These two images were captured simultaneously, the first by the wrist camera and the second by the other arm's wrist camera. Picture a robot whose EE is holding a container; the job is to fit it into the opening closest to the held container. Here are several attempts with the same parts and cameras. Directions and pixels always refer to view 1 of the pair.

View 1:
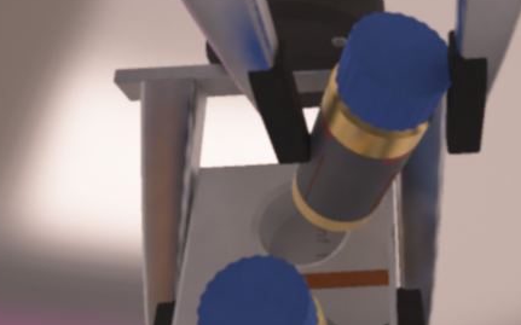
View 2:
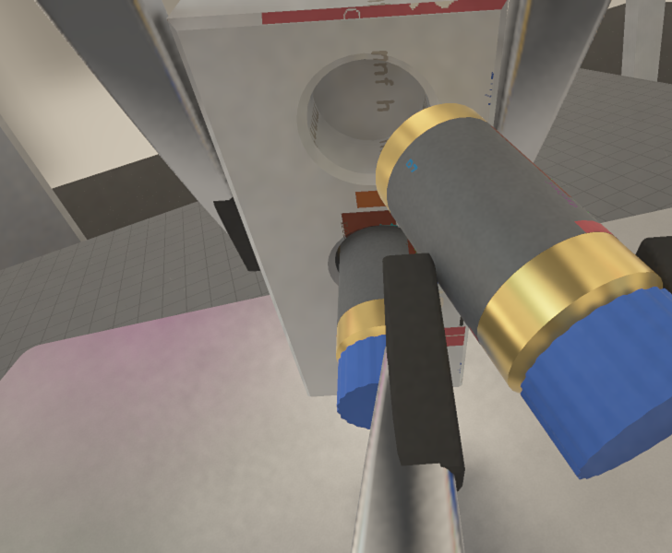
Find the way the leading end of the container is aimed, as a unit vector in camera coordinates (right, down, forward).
[-0.33, 0.51, 0.80]

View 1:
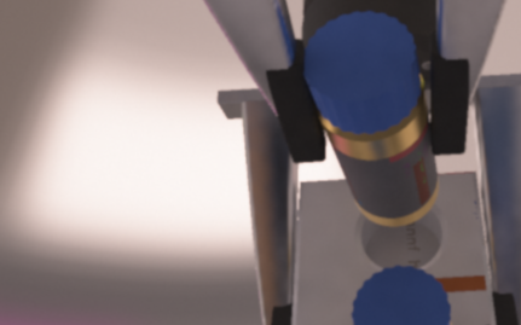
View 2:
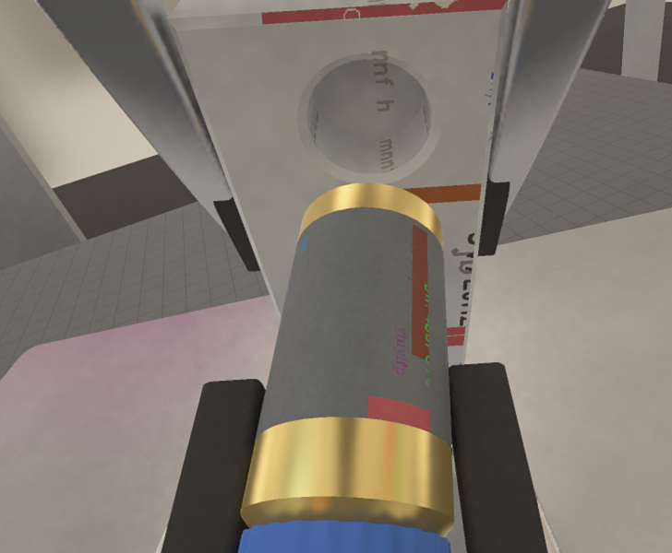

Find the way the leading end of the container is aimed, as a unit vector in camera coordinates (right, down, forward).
[0.11, 0.47, 0.88]

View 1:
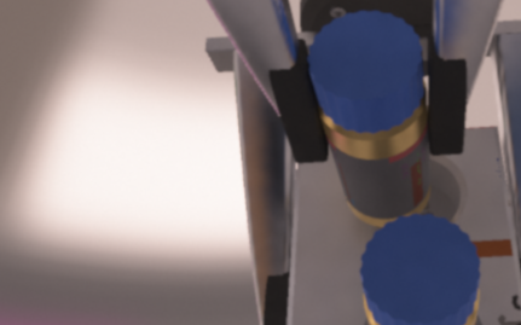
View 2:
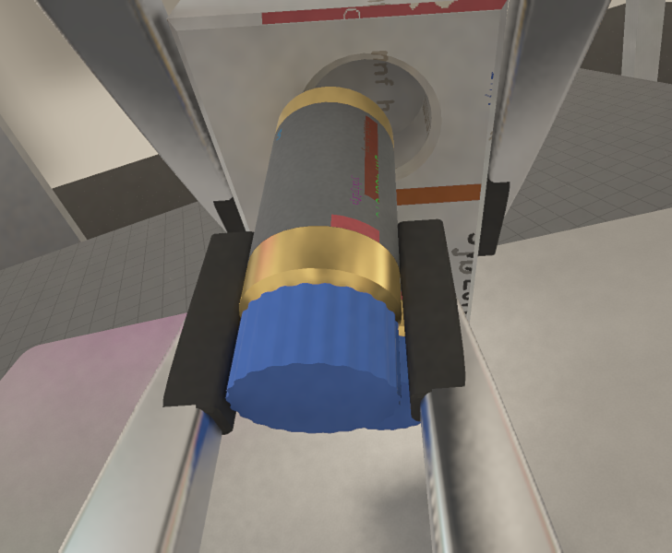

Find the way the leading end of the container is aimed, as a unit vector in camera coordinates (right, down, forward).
[0.05, 0.47, 0.88]
